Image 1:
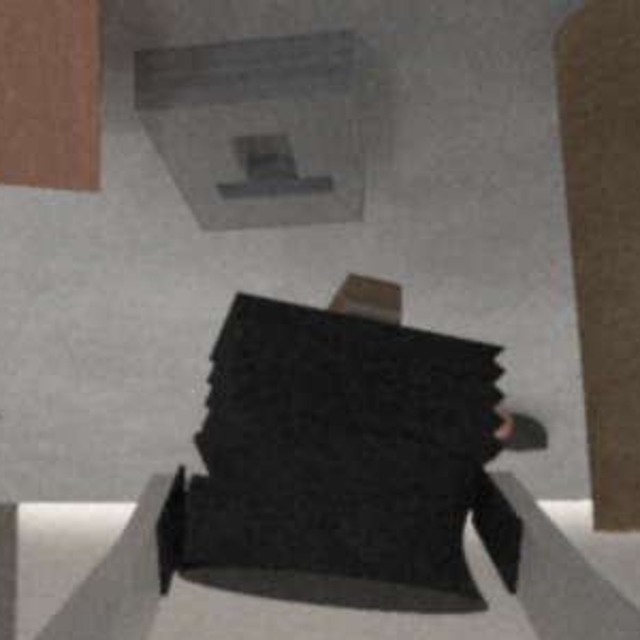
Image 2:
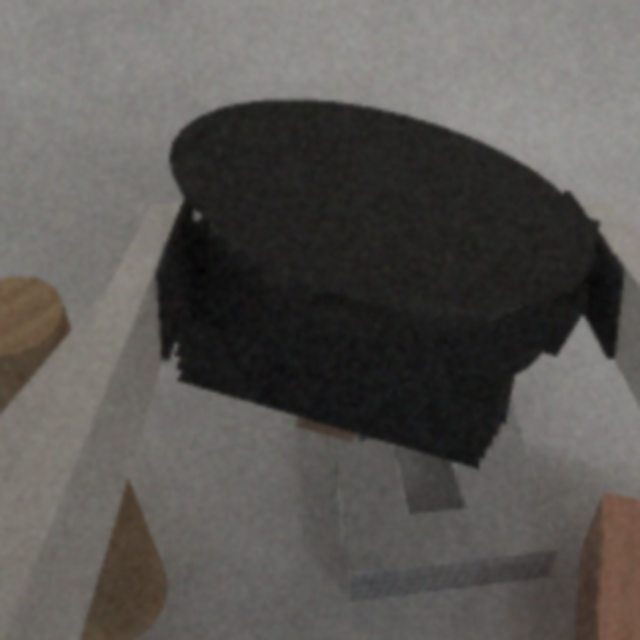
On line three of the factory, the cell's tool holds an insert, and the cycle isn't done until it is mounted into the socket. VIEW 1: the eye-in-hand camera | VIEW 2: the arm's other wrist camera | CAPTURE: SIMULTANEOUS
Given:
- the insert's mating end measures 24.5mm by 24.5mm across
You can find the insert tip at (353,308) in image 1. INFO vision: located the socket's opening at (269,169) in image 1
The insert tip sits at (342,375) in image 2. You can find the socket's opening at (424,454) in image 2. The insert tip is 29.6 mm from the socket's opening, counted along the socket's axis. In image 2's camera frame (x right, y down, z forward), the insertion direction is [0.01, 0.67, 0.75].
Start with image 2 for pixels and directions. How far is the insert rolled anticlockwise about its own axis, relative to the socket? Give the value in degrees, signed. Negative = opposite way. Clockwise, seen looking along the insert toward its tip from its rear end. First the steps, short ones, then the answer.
Across its tip, its midline runs from (280,357) to (405,393)
Matched to the socket, that would run from (277,380) to (406,369)
So it's rolled about 23° clockwise
So: -23
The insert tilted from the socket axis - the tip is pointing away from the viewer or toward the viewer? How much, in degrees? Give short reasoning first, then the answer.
If it were straight, the insert would be seen about 35° from end-on
It's seen about 24° from end-on
Its rear end leans 35 - 24 = 11° toward the viewer, so its tip points away from the viewer
So: Away, 11°
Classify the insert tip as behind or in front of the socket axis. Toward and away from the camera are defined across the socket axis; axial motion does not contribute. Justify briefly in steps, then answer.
Image 2: tip at (342,375), socket at (424,454)
Image 1: tip at (353,308), socket at (269,169)
Let g be the gap along the axis, d the offset away from image 2's camera, and s the offset to the right in image 2
s ≈ -16.5 mm
In image 2 it looks 11.7 mm out along the axis: 0.52 g + 0.85 d + 0.06 s = 11.7
In image 1 it looks 25.5 mm out along the axis: 0.89 g + 0.46 d - 0.04 s = 25.5
Solving: g = 29.5 mm, d = -3.1 mm
So: In front
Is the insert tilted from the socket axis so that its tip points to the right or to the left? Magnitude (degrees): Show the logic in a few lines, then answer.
Tip at (342,375)
50 mm back along its center line: (373,228)
If it were straight, that would be at (345,173)
The difference has a component of 33.8 px to the right
At about 7.1 px/mm, that's 33.8 / 7.1 = 4.8 mm
Its rear end leans asin(4.8 / 50) = 6° that way, so its tip points to the left
So: Left, 6°
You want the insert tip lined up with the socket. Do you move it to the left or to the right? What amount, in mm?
Right, 16.5 mm
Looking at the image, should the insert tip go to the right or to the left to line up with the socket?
Right
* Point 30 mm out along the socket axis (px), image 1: (269,313)
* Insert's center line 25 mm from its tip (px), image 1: (347,425)
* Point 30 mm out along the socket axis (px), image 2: (435,367)
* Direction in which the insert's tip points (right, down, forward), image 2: [-0.06, 0.51, 0.86]
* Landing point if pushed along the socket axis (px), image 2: (341,460)
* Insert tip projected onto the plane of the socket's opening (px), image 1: (352,164)
